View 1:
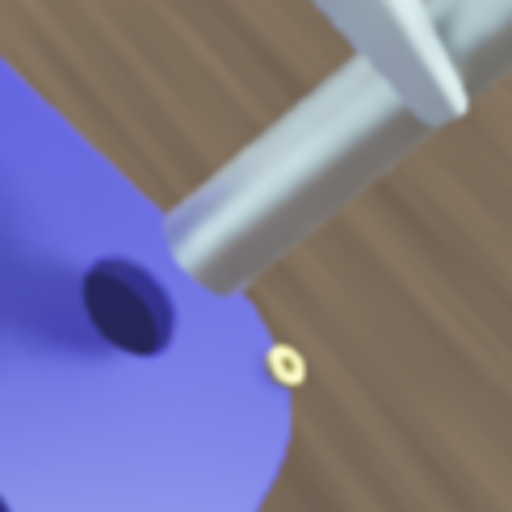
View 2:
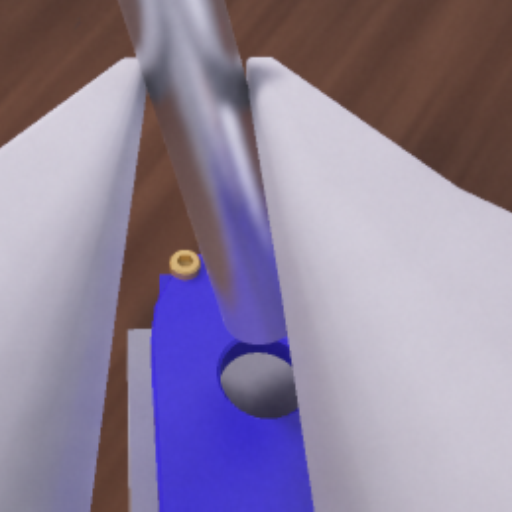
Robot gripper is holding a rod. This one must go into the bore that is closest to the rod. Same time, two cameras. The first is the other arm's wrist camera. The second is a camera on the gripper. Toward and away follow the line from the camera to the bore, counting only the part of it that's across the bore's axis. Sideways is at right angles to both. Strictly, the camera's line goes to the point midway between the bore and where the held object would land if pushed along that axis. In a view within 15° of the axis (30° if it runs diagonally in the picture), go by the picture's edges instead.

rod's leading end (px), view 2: (263, 306)
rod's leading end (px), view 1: (201, 255)
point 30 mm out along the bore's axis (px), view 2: (284, 186)
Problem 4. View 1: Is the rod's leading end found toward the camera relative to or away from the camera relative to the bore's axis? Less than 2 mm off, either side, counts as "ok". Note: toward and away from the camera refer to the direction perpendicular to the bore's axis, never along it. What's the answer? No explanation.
ok
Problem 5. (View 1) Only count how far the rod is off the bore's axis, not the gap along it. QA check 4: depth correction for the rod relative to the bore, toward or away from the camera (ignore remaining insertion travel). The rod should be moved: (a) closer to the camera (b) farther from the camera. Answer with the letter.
a
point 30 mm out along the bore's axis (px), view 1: (314, 157)
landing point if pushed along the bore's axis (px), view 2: (257, 369)
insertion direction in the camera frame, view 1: [-0.61, 0.43, 0.67]
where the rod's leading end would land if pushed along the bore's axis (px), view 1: (138, 305)
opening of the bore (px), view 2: (264, 373)
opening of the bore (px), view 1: (130, 305)
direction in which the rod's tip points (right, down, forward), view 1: [-0.71, 0.56, 0.43]
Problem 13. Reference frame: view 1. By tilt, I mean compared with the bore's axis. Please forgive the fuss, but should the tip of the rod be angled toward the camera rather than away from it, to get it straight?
No
